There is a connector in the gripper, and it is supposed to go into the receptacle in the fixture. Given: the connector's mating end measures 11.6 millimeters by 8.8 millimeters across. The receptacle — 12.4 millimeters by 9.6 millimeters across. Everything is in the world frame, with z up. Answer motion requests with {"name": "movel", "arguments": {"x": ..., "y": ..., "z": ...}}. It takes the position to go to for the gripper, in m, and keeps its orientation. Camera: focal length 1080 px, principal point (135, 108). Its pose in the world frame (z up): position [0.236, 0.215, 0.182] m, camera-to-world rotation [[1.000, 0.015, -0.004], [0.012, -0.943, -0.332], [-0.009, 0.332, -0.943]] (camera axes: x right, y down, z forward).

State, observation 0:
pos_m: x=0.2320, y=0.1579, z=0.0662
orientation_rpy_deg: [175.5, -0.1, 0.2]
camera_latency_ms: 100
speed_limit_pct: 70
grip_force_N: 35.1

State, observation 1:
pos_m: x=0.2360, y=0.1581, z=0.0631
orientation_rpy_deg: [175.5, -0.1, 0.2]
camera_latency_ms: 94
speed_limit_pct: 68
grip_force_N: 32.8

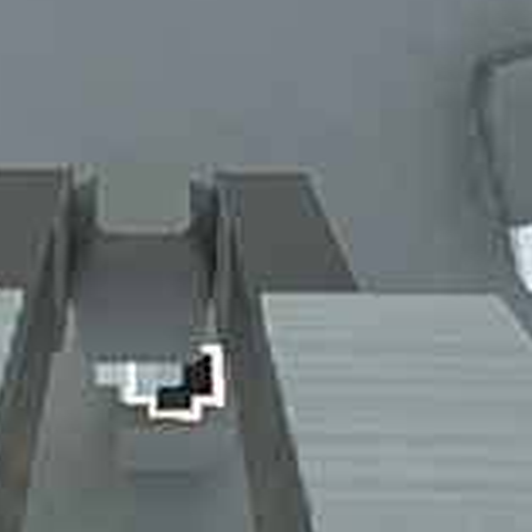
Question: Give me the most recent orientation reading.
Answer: [175.5, -0.1, 0.2]
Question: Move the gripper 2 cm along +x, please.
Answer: {"name": "movel", "arguments": {"x": 0.2560, "y": 0.1581, "z": 0.0631}}
